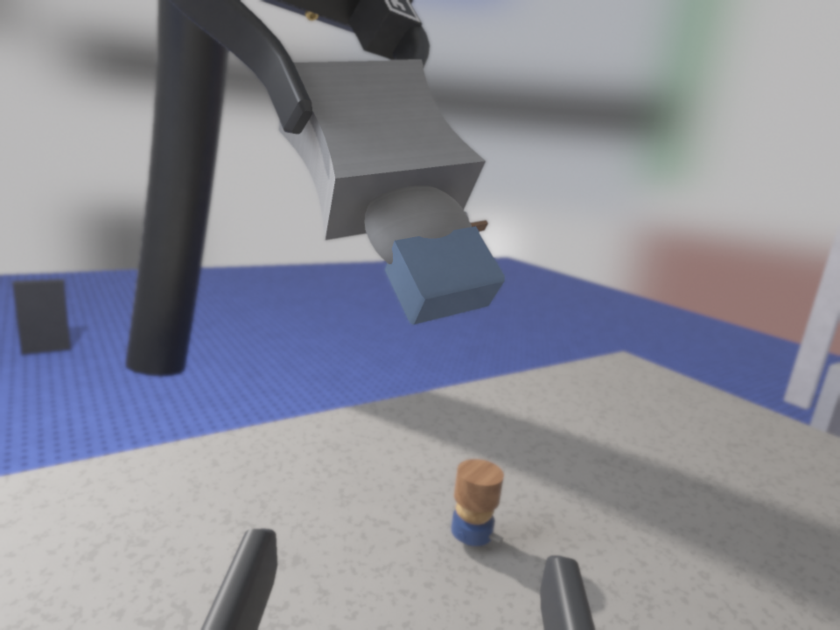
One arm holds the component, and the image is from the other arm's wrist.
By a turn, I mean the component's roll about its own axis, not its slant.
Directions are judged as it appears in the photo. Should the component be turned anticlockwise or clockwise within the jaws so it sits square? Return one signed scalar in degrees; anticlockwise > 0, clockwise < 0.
-19.7
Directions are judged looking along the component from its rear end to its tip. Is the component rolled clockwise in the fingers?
Yes
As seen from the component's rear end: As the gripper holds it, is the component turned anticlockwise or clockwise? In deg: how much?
19.7° clockwise
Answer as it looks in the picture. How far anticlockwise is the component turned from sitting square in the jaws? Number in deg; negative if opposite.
19.7
